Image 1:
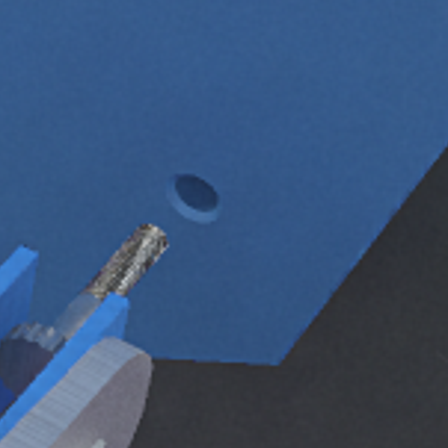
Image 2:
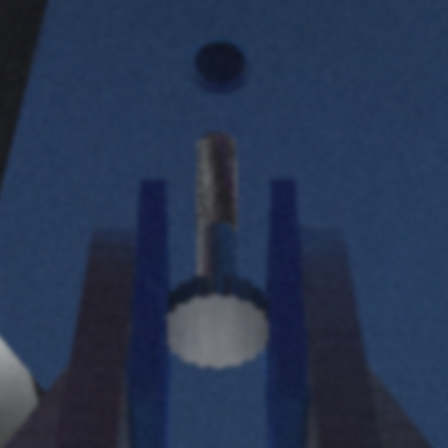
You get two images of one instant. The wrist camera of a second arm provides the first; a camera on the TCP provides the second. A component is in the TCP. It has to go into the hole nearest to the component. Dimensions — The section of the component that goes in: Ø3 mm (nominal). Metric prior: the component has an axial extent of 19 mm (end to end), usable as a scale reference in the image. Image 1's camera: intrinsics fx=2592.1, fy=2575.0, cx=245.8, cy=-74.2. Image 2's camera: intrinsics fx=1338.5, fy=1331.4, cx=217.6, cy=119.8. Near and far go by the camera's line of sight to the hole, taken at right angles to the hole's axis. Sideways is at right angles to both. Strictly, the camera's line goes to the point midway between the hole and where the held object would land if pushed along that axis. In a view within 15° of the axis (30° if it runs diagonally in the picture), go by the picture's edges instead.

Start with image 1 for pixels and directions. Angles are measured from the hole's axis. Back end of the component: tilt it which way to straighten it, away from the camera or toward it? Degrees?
Away from the camera, 3°
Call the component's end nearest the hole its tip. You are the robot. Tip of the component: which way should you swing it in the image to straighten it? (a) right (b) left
b
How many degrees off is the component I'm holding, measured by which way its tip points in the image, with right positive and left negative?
4°
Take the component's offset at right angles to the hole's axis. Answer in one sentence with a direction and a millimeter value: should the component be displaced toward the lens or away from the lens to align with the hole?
It should be displaced 2.0 mm away from the lens.
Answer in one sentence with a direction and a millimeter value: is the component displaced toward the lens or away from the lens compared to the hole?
It is displaced 2.0 mm toward the lens.
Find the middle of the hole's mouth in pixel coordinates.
(193, 198)
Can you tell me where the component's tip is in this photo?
(152, 237)
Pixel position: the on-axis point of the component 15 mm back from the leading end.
(60, 342)
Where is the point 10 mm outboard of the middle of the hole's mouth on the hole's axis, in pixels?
(141, 272)
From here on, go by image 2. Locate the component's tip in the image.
(217, 145)
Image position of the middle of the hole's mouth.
(219, 66)
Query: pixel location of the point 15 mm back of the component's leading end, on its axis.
(216, 286)
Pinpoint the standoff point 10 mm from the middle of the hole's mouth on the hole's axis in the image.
(211, 138)
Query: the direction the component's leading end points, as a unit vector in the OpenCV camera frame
[0.00, -0.63, 0.77]
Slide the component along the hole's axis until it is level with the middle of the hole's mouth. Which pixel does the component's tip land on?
(222, 89)
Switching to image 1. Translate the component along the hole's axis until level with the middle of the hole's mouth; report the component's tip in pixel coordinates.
(193, 179)
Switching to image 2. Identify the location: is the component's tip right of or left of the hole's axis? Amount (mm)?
right, 0.5 mm
